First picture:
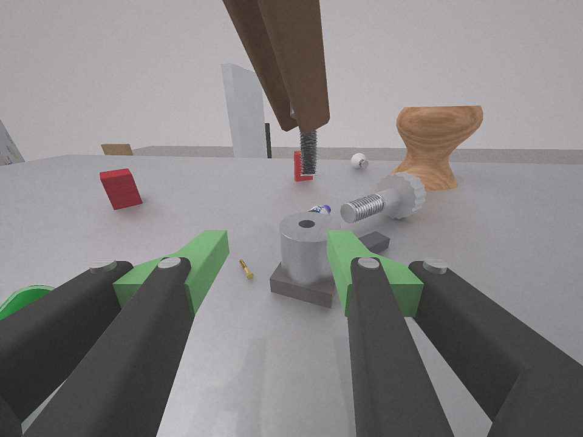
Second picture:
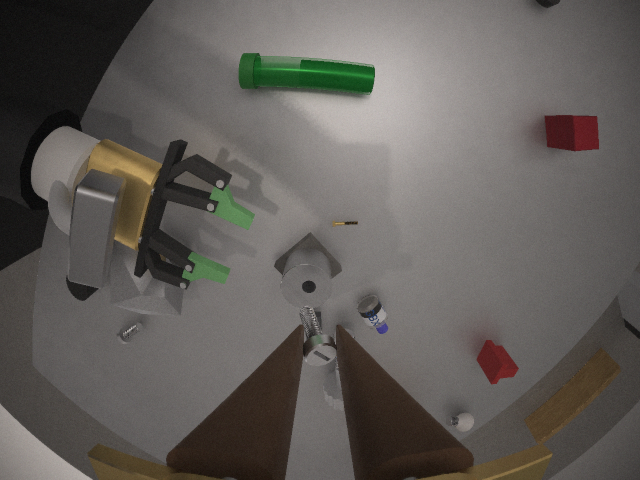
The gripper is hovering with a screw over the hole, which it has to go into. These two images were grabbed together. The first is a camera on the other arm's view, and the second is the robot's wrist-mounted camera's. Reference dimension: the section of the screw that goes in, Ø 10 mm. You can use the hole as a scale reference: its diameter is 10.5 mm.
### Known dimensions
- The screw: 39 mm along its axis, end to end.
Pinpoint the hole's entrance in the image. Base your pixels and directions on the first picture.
[306, 223]
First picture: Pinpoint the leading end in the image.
[309, 175]
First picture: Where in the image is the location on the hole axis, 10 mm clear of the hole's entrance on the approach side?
[306, 209]
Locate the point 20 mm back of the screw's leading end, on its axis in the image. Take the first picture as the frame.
[308, 138]
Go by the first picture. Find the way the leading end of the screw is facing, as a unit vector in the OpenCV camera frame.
[0.03, 0.98, 0.19]
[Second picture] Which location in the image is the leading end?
[306, 311]
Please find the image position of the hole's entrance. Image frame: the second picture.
[308, 286]
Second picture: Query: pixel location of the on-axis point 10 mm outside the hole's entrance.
[308, 293]
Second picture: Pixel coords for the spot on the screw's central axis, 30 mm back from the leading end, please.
[317, 344]
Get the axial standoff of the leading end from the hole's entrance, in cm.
3.12 cm
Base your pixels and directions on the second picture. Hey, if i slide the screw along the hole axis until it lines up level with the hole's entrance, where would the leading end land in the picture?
[307, 287]
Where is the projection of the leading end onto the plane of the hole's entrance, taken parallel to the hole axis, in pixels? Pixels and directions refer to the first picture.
[308, 224]
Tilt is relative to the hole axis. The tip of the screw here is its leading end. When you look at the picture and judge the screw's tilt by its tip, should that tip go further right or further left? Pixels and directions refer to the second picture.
The tip should go further right.
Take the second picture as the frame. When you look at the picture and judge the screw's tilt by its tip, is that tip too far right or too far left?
The tip is too far left.
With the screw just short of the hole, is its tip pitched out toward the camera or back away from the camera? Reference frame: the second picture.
Out toward the camera
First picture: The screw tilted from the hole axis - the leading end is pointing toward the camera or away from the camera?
toward
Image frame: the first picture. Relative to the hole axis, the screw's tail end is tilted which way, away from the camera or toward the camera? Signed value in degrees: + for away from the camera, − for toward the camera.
17
